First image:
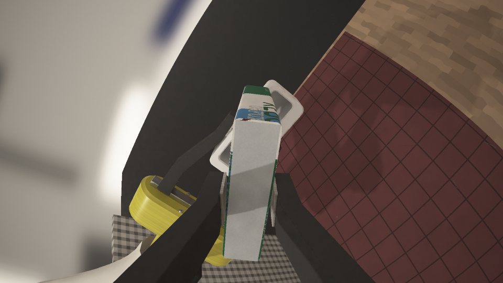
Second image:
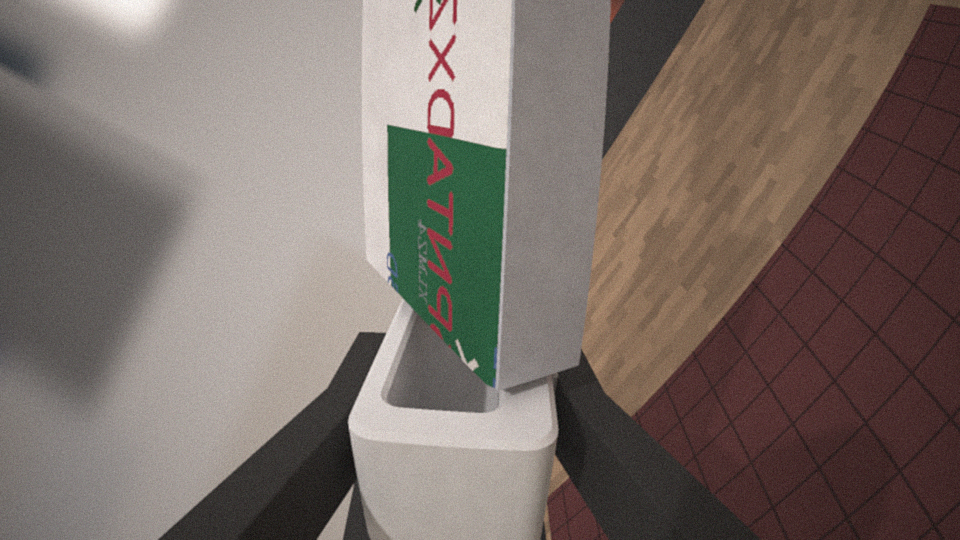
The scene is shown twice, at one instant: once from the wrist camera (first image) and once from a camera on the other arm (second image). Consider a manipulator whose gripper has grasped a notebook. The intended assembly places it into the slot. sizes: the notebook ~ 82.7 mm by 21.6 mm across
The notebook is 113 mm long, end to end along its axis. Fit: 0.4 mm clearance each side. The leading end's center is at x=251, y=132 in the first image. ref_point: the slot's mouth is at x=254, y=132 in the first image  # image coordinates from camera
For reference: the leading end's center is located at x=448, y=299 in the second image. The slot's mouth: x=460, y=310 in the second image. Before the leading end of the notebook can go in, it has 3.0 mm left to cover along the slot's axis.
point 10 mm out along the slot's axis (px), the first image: x=254, y=136
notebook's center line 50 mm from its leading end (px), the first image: x=250, y=153
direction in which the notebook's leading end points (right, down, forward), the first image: [0.02, -0.34, 0.94]
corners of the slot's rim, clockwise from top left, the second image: x=438, y=254, x=504, y=257, x=498, y=410, x=382, y=402
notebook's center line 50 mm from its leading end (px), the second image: x=451, y=103
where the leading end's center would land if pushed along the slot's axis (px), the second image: x=448, y=309
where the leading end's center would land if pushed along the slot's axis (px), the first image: x=252, y=131
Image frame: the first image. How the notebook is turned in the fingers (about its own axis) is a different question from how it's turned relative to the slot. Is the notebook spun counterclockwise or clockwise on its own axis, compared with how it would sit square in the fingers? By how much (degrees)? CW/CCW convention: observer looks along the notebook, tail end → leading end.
clockwise, 5 deg
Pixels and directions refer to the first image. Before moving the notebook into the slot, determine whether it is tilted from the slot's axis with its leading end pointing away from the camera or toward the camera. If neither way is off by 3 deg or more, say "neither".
neither
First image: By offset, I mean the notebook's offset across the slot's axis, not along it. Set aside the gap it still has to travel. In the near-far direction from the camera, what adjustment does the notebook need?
Move it farther from the camera.
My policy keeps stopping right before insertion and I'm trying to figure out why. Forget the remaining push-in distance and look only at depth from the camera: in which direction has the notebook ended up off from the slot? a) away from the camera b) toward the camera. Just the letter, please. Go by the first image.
b
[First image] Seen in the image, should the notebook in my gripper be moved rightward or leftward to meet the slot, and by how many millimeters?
Rightward, 2.4 mm
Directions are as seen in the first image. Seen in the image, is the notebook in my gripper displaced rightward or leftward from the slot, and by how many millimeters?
Leftward, 2.4 mm
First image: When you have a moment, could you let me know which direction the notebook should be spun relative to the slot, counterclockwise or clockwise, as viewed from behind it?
Clockwise
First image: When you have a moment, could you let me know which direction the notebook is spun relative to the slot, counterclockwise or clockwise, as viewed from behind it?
Counterclockwise
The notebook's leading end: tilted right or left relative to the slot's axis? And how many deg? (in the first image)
left, 1 deg
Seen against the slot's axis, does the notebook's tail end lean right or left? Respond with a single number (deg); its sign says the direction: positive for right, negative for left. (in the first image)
1
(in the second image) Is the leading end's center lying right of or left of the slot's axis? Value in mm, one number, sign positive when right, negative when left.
-3.0
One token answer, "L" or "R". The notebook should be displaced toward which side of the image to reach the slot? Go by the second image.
R
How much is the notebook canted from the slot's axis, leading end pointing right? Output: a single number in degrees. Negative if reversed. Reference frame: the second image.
0
